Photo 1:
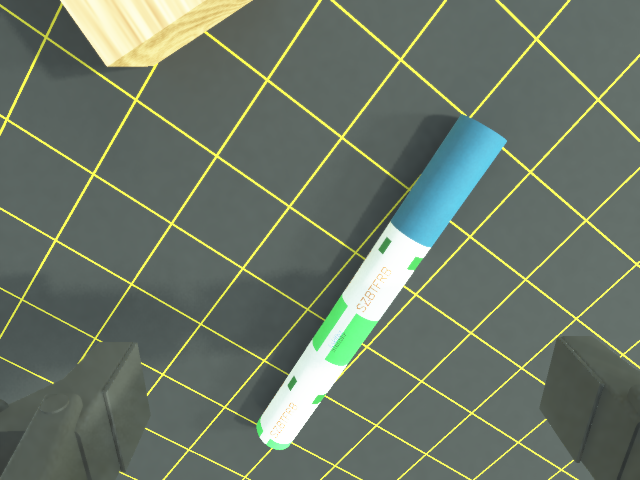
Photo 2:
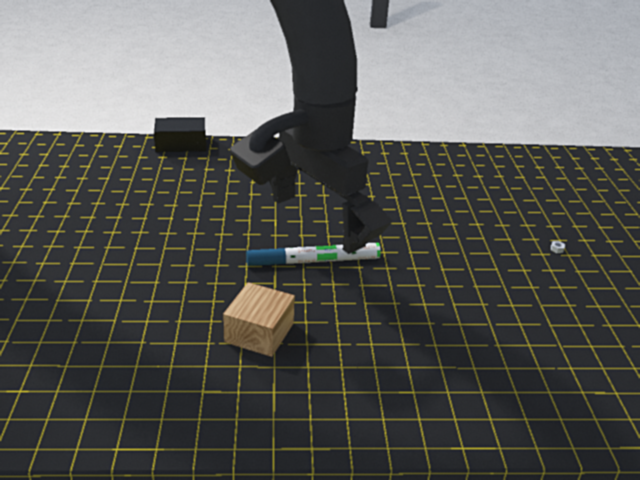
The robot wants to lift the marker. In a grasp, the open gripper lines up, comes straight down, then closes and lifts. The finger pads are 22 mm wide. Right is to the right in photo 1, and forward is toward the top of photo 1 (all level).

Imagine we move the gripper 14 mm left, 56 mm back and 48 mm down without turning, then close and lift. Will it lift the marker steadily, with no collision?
Yes.

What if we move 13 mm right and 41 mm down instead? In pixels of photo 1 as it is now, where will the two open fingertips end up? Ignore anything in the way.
(226, 296) and (523, 293)

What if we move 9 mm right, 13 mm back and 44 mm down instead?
(218, 323) and (501, 320)

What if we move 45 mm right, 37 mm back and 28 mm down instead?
(322, 407) and (611, 402)

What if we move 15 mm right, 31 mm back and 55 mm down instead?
(243, 348) and (497, 344)

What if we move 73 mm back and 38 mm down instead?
(207, 465) and (462, 459)

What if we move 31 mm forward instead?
(122, 264) and (574, 261)
